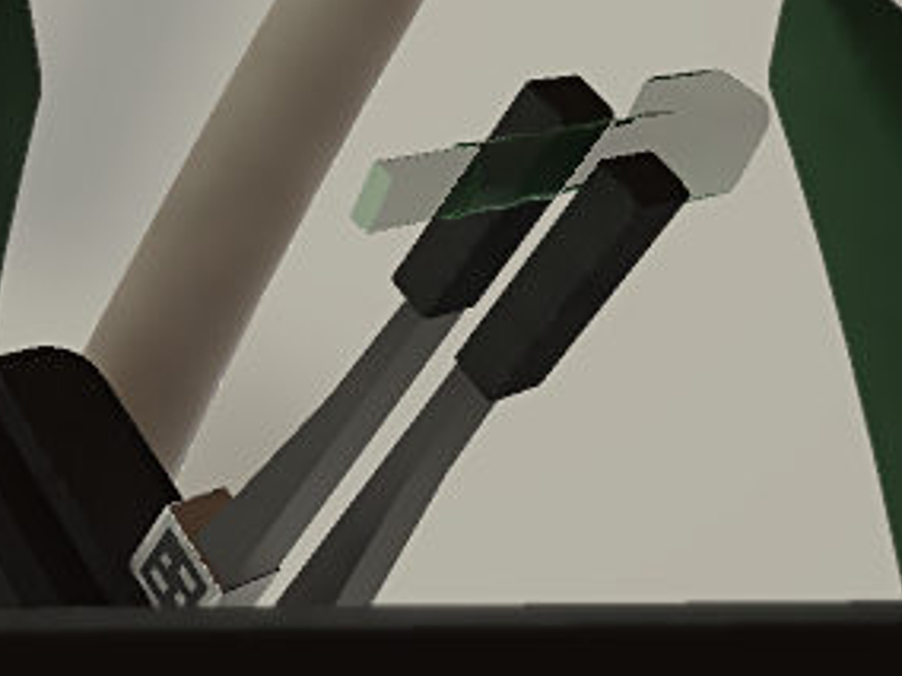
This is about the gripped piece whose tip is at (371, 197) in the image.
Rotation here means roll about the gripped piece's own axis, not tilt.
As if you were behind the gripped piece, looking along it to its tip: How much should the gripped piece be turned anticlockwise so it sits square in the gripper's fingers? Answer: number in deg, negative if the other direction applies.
10
